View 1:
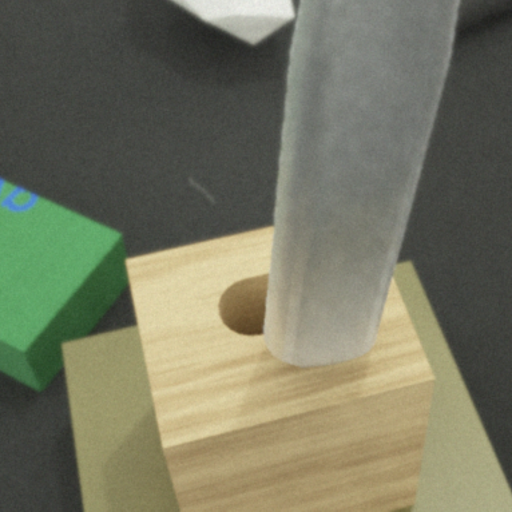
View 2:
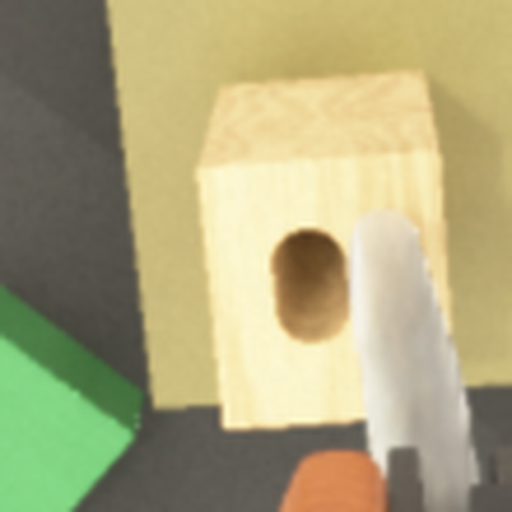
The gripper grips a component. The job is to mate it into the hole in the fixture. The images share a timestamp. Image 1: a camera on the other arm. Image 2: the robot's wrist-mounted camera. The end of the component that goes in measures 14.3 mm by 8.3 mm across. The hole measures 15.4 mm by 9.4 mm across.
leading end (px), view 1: [317, 348]
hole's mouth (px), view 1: [275, 300]
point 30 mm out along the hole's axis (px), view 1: [264, 146]
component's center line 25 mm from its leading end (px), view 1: [338, 230]
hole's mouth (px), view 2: [310, 286]
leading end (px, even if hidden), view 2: [381, 257]
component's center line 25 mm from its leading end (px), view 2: [395, 321]
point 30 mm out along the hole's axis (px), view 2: [304, 395]
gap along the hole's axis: 0.6 mm
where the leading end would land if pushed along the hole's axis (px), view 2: [381, 255]
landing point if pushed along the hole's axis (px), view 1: [317, 351]
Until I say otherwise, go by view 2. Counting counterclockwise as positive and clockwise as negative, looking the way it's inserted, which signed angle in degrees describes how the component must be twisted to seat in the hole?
5.3°
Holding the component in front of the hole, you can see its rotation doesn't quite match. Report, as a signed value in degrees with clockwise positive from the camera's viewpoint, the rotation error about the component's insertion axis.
+5.3 degrees
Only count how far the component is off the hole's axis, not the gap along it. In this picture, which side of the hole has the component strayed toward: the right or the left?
It has strayed toward the right.
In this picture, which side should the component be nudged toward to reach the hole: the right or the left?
It should be nudged toward the left.
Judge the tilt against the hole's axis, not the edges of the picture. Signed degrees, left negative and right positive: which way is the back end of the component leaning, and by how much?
+2.2°
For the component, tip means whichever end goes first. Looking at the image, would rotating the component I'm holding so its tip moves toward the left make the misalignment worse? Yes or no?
Yes
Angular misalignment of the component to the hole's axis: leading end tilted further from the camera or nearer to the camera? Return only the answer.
further
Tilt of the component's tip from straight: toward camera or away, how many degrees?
Away, 5.4°
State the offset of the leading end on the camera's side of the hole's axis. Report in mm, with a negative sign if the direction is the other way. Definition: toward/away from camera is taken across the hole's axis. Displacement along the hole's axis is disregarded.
4.0
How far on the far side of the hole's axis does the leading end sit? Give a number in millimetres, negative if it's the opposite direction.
-4.0
